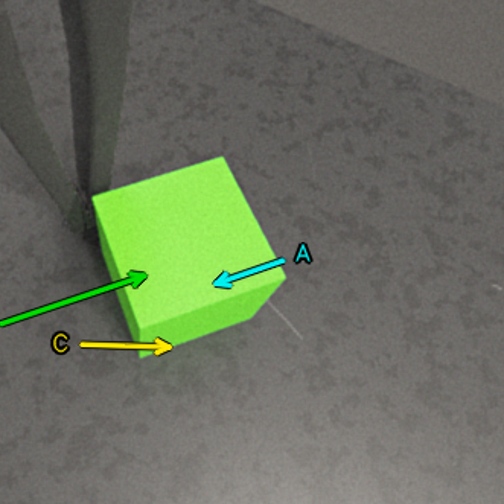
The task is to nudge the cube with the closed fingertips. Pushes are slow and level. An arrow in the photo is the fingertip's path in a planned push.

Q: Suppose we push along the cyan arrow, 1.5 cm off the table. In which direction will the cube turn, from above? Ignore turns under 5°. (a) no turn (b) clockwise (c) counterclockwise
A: b
